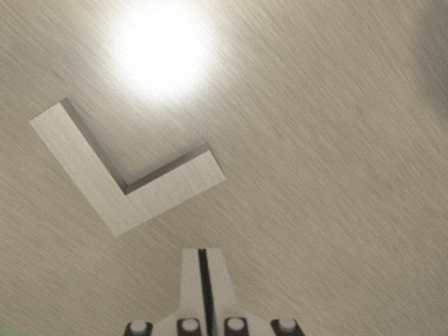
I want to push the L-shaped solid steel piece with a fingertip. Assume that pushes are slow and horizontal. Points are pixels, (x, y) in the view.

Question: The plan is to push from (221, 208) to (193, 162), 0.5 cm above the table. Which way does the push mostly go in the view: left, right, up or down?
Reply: up

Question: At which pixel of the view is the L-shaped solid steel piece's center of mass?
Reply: (125, 175)

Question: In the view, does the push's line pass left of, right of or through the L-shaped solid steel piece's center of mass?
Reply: Right of it

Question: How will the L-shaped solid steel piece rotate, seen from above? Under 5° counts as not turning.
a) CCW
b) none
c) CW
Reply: a
